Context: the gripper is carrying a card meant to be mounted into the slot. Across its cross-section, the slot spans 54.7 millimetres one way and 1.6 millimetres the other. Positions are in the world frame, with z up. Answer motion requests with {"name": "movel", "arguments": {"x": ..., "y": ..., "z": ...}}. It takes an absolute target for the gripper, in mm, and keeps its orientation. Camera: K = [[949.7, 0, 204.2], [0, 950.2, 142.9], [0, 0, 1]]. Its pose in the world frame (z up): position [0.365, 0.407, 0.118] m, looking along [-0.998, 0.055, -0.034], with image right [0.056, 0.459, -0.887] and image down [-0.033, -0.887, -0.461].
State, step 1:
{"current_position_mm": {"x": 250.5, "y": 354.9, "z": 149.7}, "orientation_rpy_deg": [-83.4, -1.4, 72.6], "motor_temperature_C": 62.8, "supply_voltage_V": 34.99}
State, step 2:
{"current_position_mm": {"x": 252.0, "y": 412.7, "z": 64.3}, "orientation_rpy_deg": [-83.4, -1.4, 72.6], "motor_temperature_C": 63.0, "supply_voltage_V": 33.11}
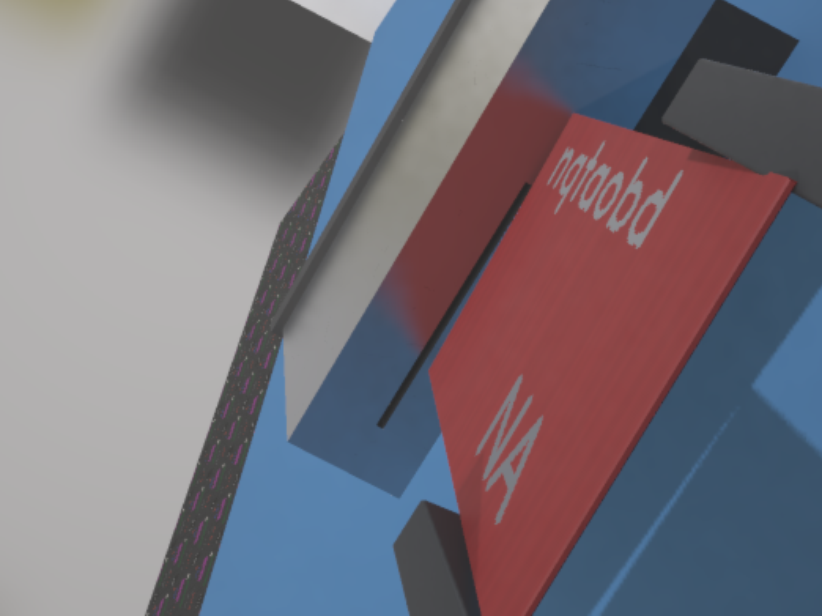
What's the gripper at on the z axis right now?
64.3 mm
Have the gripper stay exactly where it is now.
{"name": "movel", "arguments": {"x": 252.0, "y": 412.7, "z": 64.3}}
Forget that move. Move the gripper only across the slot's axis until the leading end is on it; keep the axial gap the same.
{"name": "movel", "arguments": {"x": 248.1, "y": 398.1, "z": 65.3}}
